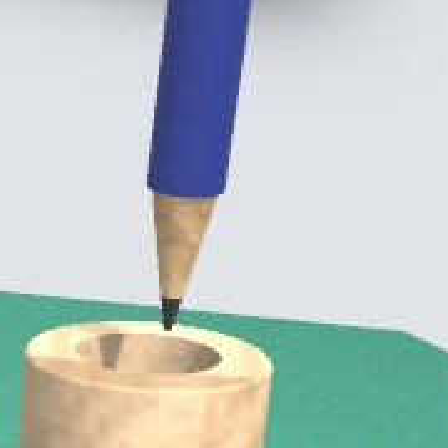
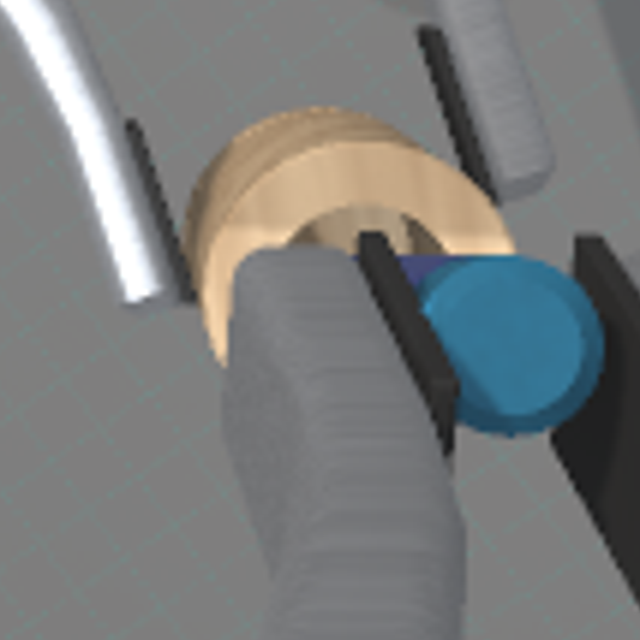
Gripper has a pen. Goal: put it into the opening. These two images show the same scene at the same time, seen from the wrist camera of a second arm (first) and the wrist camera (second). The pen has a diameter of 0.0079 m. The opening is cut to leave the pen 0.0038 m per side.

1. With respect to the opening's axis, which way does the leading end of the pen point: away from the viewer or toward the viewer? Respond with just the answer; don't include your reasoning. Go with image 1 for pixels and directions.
Away
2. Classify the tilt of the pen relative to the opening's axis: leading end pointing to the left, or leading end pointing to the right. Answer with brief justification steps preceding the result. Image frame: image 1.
Leading end at (167, 329)
30 mm back along its center line: (203, 47)
If it were straight, that would be at (194, 42)
The difference has a component of 8.7 px to the right
At about 10.4 px/mm, that's 8.7 / 10.4 = 0.8 mm
Its tail end leans asin(0.8 / 30) = 2° that way, so its leading end points to the left
Answer: Left
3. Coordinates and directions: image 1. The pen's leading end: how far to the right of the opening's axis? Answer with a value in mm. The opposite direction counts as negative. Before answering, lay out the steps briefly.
Leading end at (167, 329), opening at (146, 352)
Gap along the axis ≈ 2.8 mm
Pushed straight in, it lands at (165, 354)
Its miss has a component of 18.4 px to the right
Scale that way ≈ 9.48 px/mm
Offset = 18.4 / 9.48 = 1.9 mm
Answer: 1.9
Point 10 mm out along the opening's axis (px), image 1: (154, 262)
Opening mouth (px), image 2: (363, 296)
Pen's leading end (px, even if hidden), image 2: (342, 302)
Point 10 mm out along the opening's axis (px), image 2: (374, 311)
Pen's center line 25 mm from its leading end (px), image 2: (360, 307)
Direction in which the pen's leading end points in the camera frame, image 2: [0.15, 0.02, 0.99]
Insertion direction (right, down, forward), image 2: [0.12, -0.09, 0.99]
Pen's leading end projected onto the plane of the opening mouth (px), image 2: (339, 298)
